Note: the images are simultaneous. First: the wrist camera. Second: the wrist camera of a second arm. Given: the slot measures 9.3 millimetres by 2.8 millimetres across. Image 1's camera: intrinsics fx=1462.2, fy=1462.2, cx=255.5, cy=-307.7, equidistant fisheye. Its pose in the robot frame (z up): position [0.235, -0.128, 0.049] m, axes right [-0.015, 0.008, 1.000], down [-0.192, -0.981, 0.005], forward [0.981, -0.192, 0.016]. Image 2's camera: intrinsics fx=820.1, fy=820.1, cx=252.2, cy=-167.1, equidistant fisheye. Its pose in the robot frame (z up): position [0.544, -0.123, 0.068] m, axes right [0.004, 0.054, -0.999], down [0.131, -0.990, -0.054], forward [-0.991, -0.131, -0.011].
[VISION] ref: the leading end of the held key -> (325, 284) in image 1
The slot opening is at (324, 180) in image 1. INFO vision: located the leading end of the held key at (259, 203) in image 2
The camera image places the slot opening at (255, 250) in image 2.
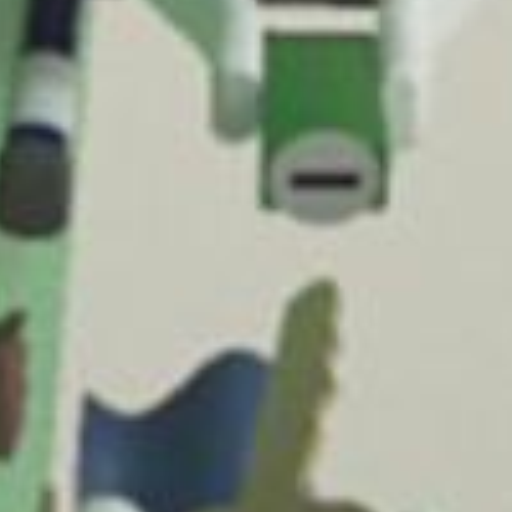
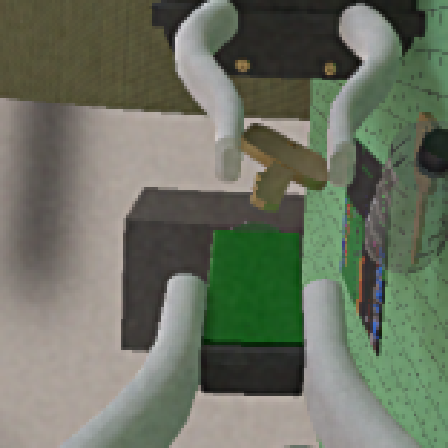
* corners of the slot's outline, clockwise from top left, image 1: (289, 170), (360, 171), (359, 189), (288, 188)
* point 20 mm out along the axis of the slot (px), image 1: (330, 262)
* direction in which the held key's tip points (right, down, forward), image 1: [0.18, -0.44, 0.88]
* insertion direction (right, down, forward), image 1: [0.01, -0.19, 0.98]
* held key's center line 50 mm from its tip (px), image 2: (287, 152)
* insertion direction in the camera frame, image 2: [-0.02, 0.13, -0.99]
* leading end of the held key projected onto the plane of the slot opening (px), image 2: (257, 258)
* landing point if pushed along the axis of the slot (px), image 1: (320, 193)
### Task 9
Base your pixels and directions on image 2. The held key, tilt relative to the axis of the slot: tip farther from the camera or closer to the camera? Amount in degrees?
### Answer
closer, 16 degrees
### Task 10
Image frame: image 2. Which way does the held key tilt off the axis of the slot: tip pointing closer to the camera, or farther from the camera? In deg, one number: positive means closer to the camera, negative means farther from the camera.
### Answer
16
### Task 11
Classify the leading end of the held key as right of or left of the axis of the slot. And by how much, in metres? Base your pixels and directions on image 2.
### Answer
right, 0.0005 m
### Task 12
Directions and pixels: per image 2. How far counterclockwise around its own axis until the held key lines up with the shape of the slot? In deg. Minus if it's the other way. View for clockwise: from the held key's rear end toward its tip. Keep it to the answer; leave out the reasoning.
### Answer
-25
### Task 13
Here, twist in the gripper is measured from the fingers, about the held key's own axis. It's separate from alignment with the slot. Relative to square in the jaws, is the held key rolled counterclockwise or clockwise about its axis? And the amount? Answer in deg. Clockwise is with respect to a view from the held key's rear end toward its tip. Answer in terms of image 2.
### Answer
counterclockwise, 26 degrees
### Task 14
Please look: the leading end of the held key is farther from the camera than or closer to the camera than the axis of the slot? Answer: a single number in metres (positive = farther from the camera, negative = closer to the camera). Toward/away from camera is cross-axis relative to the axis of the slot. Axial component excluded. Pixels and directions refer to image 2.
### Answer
0.0021
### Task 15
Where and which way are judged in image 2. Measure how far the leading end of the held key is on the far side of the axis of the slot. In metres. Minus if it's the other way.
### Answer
0.0021
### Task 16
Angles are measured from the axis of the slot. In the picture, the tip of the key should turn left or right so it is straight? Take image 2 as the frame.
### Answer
right
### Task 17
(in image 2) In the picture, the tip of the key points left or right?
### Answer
left
